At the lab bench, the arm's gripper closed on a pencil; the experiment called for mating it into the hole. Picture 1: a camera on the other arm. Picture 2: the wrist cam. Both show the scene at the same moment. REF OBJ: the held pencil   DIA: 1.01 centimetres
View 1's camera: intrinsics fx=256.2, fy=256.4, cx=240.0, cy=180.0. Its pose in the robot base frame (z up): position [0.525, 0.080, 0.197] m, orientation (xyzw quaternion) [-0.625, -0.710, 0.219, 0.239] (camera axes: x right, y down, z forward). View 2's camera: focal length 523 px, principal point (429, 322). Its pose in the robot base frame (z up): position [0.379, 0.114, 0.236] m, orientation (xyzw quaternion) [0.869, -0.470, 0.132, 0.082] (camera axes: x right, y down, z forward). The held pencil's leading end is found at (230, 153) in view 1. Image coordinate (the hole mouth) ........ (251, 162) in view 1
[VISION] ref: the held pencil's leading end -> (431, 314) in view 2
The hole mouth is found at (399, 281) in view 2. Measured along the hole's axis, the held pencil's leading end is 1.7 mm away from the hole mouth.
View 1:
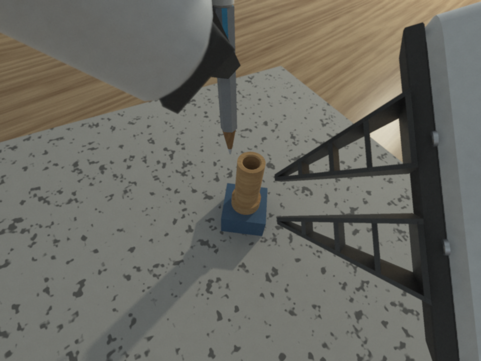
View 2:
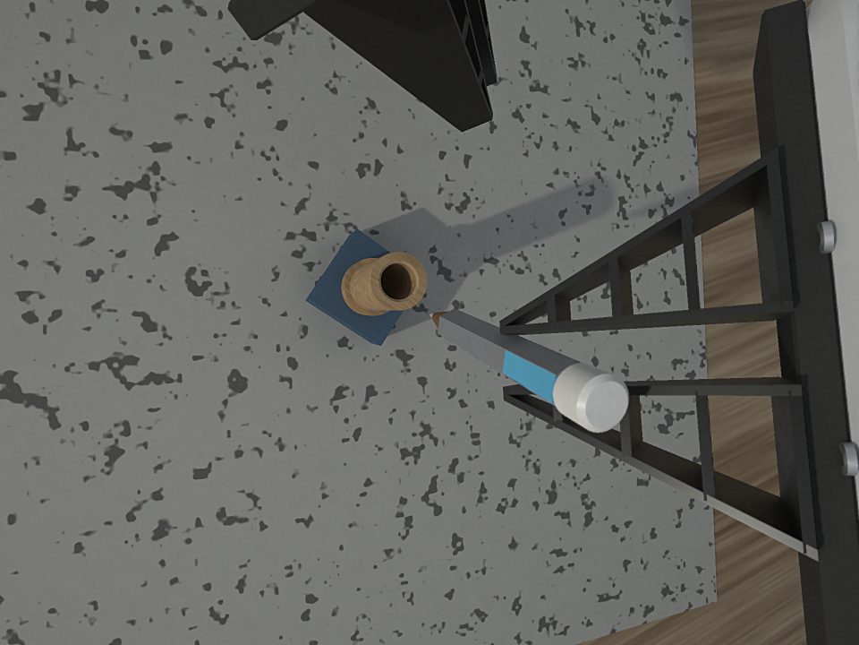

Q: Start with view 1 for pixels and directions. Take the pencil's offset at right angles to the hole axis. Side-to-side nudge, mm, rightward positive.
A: 14.6 mm
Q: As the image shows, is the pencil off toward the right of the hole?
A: No
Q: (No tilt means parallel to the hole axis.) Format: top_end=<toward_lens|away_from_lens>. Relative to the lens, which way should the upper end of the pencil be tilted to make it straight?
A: top_end=toward_lens
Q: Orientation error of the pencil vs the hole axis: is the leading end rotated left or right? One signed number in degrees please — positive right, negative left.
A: 5
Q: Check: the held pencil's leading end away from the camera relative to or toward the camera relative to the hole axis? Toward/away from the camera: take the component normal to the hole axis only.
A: Away
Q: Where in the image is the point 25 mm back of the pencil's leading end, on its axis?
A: (228, 121)
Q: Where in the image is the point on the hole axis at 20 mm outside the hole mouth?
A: (254, 139)
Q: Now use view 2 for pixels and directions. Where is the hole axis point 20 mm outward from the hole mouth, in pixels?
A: (416, 277)
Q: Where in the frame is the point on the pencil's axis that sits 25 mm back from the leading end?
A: (458, 328)
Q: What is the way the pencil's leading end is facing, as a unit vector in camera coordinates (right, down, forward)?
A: [-0.31, -0.17, 0.94]
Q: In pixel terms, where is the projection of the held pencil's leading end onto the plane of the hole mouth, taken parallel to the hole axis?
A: (429, 314)
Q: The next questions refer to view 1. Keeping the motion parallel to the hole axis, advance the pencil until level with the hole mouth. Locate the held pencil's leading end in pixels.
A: (230, 155)
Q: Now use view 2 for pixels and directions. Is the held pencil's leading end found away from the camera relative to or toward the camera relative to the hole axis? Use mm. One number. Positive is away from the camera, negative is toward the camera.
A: 9.4
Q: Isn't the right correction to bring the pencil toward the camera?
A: Yes
